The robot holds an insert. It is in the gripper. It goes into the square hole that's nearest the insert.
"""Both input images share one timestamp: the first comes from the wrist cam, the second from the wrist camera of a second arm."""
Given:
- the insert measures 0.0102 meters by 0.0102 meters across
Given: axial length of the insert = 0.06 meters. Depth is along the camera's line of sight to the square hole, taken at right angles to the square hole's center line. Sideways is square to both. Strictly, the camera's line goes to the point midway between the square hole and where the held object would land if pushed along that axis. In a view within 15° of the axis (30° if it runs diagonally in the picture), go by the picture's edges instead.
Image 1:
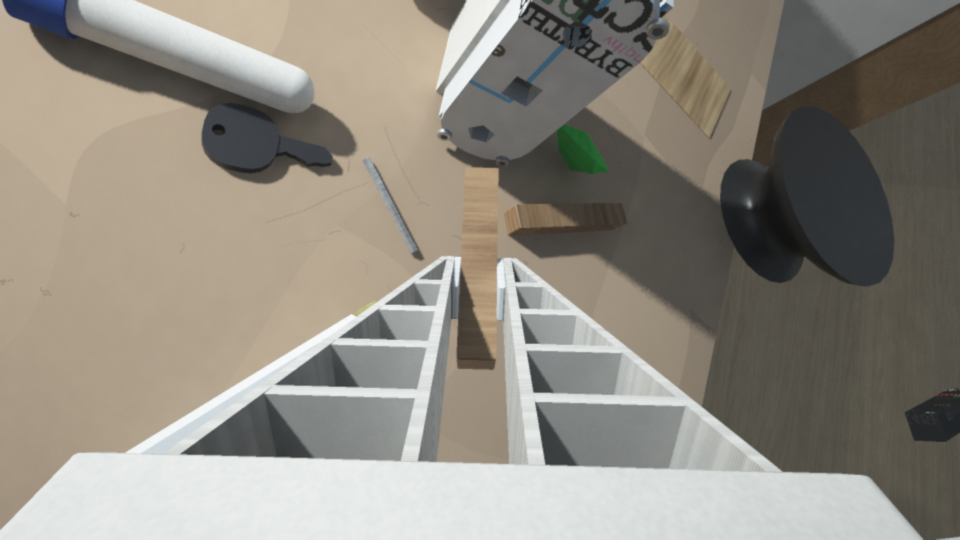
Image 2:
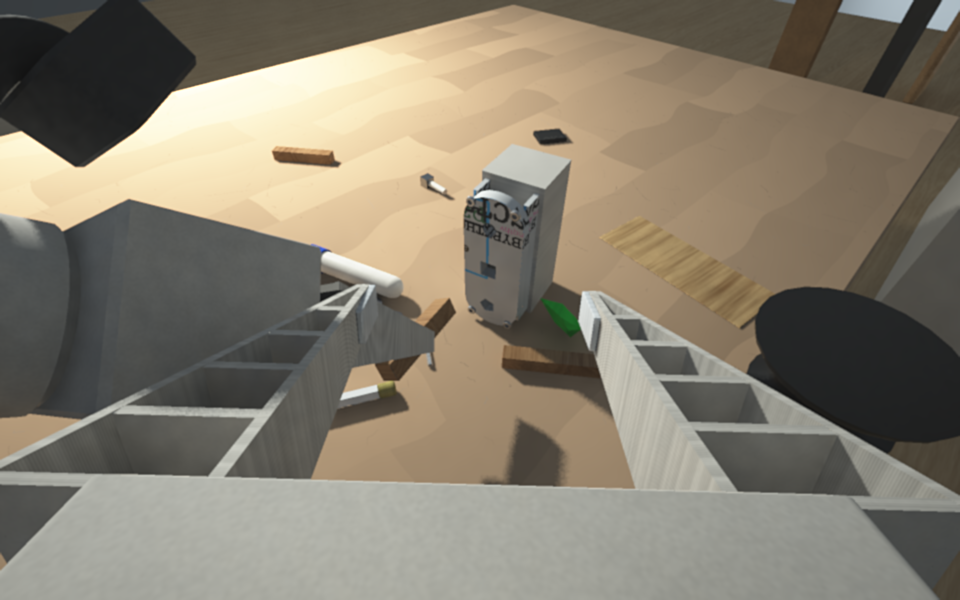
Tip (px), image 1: (481, 176)
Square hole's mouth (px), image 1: (521, 91)
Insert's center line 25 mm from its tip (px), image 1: (479, 246)
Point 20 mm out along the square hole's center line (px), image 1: (513, 140)
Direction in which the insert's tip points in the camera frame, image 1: [0.03, -0.90, 0.43]
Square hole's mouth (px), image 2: (488, 270)
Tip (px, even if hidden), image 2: (446, 305)
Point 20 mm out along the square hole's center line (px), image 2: (471, 289)
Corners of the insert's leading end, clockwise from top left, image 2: (436, 299), (449, 297), (455, 311), (442, 312)
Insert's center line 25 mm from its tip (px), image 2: (424, 330)
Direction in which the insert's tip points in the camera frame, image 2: [0.42, -0.53, 0.74]
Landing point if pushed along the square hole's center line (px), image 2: (477, 270)
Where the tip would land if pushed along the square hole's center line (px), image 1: (498, 87)
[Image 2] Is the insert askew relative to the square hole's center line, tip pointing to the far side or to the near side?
Far side
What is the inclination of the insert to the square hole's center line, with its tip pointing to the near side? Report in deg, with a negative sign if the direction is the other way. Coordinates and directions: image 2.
-9.2
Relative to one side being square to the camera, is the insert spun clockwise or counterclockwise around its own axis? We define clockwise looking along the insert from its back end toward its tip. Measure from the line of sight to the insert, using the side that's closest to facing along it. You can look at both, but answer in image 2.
Clockwise
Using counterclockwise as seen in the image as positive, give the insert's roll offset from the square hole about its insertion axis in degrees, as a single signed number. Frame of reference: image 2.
27.7
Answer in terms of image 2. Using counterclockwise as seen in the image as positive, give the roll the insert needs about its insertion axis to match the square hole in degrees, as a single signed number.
-27.7
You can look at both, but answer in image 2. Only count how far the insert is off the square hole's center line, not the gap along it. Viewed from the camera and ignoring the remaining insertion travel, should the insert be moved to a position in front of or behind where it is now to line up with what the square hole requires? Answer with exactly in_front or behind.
in_front
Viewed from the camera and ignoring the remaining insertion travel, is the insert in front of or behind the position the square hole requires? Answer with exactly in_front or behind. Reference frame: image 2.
behind
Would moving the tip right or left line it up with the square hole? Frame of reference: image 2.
Right
